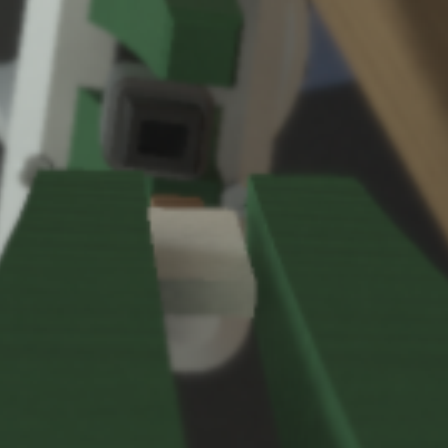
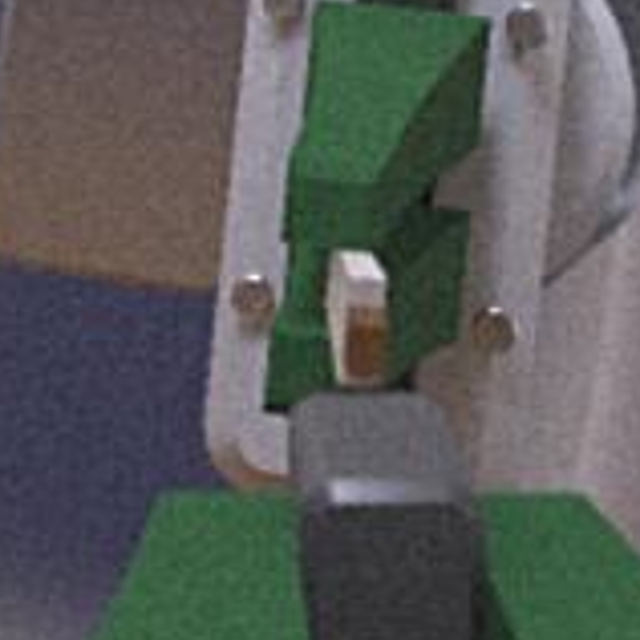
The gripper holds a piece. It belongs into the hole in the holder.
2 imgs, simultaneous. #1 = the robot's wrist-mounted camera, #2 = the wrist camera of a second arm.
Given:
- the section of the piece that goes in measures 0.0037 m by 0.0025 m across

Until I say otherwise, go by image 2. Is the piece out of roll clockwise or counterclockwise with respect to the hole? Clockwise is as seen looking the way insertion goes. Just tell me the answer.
Counterclockwise
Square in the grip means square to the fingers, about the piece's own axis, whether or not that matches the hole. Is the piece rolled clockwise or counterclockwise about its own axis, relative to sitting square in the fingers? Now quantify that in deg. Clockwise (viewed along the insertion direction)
0 degrees
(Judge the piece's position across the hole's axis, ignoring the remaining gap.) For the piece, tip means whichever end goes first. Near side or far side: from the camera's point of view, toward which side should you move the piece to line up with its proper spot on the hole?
Near side
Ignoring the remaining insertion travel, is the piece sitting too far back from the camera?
Yes.
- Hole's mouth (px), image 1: (163,139)
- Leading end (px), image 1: (175,213)
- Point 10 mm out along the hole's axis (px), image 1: (169,155)
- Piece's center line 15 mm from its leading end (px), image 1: (189,252)
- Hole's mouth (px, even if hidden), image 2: (357,446)
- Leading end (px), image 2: (368,351)
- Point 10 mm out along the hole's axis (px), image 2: (346,400)
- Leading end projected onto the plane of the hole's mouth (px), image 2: (399,447)
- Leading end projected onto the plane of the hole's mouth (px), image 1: (160,167)
